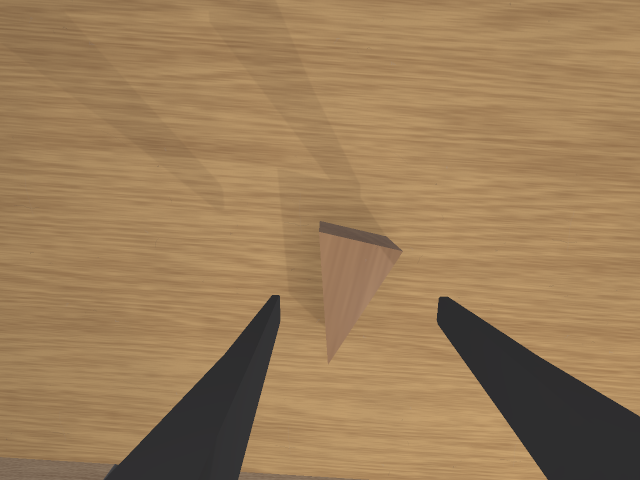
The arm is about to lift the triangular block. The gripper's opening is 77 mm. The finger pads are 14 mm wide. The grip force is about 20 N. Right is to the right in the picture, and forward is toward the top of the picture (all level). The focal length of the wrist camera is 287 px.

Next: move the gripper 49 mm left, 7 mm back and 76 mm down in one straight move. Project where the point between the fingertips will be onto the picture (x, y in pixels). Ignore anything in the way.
[280, 272]

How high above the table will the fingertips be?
-15 mm

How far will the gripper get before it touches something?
About 45 mm
